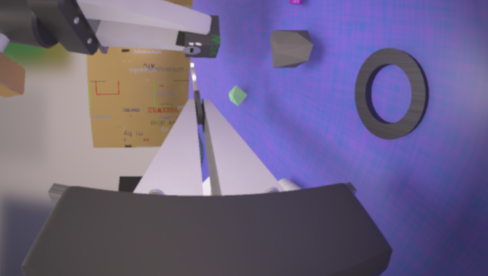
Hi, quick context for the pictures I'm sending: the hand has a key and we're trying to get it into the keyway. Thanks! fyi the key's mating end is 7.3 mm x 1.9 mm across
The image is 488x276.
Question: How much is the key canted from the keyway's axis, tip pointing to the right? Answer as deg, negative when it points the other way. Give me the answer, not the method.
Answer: -8
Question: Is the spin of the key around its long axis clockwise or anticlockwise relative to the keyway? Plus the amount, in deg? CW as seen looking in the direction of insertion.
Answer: Unclear from this view: somewhere between 29° clockwise and 17° anticlockwise. A closer look or another angle would help.
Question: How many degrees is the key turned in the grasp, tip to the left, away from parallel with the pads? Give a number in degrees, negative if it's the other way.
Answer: 8
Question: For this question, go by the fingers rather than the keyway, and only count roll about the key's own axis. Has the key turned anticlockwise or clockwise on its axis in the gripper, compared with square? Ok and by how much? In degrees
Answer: Hard to tell from this view: probably between 23° clockwise and 24° anticlockwise. A closer look or another angle would help.
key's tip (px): (191, 60)
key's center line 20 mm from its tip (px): (195, 86)
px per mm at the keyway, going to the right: 1.3
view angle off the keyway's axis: 64°
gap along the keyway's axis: 9 mm
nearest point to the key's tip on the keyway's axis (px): (191, 61)
